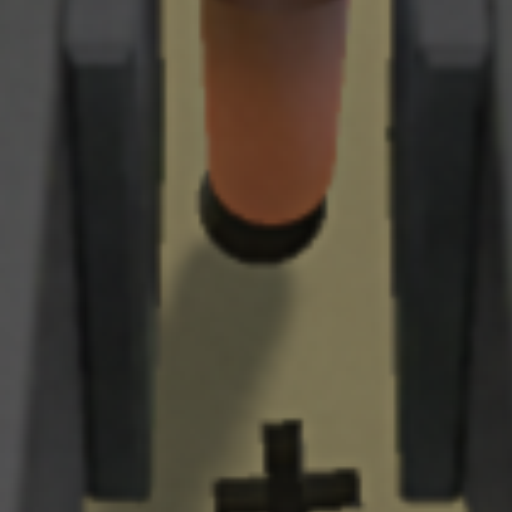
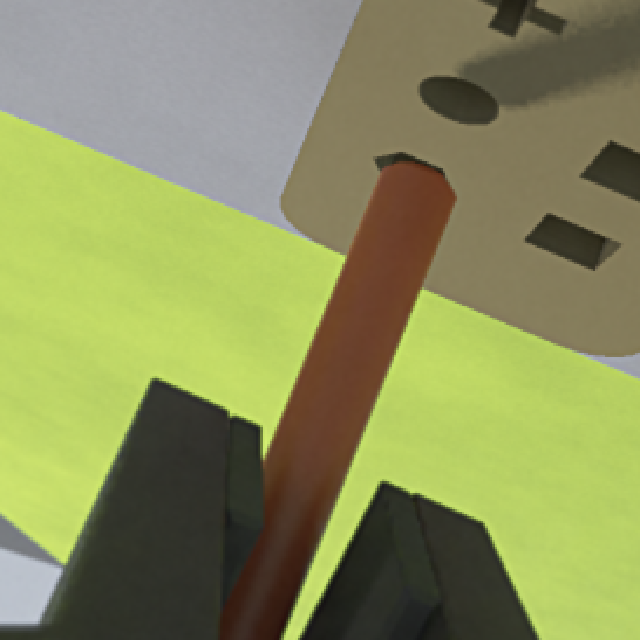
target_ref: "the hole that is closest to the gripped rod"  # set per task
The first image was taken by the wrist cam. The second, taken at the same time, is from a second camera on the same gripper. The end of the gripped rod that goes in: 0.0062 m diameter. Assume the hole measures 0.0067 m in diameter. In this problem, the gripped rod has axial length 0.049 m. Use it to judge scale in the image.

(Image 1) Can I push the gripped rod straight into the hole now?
Yes. It's lined up and straight, so guide it straight in.

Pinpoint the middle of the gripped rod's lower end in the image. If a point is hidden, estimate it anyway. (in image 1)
[271, 165]

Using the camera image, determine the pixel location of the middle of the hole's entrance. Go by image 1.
[262, 202]

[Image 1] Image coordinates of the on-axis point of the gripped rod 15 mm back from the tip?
[272, 82]

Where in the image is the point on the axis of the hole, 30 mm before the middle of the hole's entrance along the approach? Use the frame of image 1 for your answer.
[260, 53]

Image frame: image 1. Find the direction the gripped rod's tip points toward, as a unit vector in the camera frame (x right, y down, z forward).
[-0.01, 0.33, 0.95]

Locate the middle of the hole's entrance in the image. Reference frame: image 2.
[458, 101]

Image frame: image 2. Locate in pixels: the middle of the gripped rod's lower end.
[421, 178]

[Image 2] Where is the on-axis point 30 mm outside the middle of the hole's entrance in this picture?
[325, 444]

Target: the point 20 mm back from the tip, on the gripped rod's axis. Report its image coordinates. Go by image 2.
[328, 410]

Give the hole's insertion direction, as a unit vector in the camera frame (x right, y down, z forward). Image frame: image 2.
[0.36, -0.90, 0.26]

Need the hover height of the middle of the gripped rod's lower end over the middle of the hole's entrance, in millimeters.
7

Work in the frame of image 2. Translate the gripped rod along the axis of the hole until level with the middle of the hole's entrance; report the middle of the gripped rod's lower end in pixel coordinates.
[452, 100]

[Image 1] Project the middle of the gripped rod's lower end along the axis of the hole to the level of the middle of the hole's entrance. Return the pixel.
[271, 196]

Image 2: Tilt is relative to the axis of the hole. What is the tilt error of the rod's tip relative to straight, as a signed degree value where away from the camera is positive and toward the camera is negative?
-2°

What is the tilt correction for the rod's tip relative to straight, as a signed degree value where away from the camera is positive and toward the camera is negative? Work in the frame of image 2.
+2°
